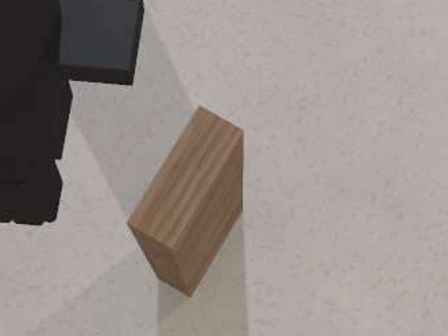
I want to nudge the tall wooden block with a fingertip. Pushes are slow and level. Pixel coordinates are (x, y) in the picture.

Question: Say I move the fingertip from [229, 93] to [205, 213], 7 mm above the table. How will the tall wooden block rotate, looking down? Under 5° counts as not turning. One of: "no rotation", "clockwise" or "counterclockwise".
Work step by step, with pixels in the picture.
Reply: In the picture, it goes mostly down.
The center of mass is at [194, 215]. Projected to the push's height, it's at [199, 241].
The push's line passes through the center of mass.
Pushing down, through the center of mass, slides it with almost no turn.
Answer: no rotation
